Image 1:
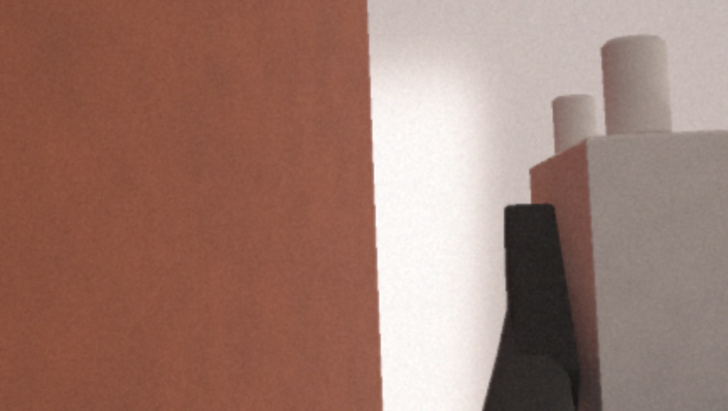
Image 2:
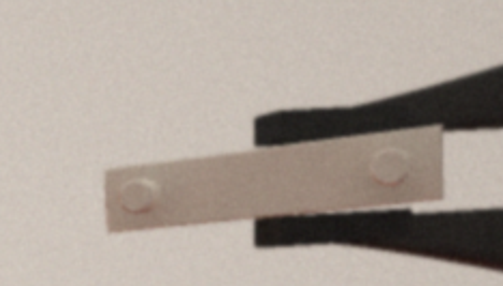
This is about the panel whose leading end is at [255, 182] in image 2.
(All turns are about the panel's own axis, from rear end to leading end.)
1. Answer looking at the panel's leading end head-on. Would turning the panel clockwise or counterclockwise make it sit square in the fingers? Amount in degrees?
clockwise, 2°
